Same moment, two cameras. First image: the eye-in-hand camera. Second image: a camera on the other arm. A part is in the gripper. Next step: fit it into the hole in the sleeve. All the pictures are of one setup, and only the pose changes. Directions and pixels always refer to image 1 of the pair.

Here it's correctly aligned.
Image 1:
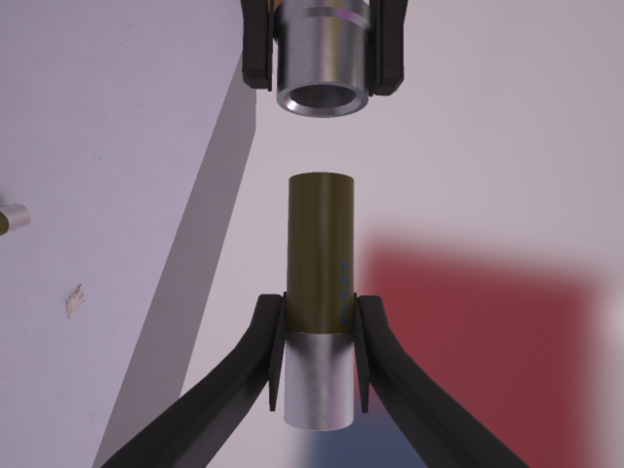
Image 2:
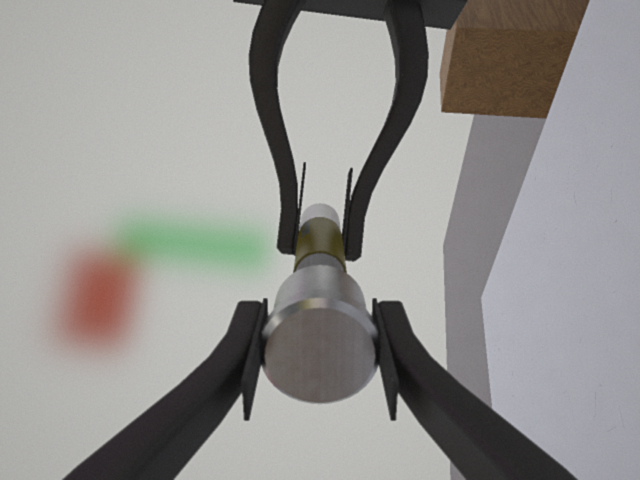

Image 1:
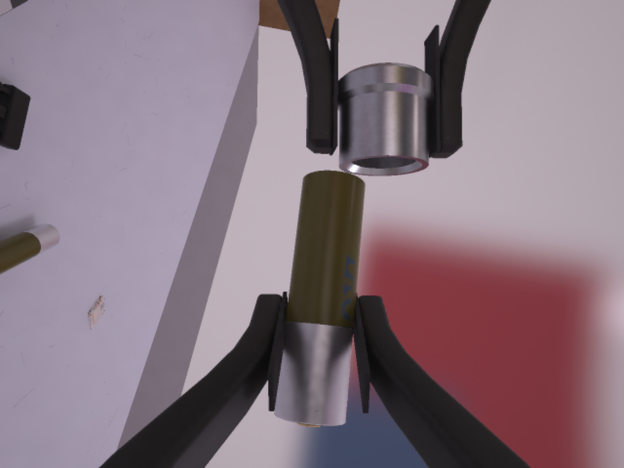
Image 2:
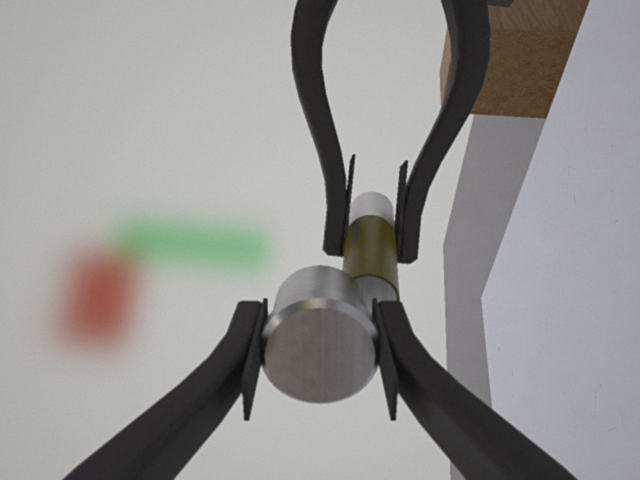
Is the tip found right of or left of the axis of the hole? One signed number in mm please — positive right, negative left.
-14
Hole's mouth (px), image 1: (383, 166)
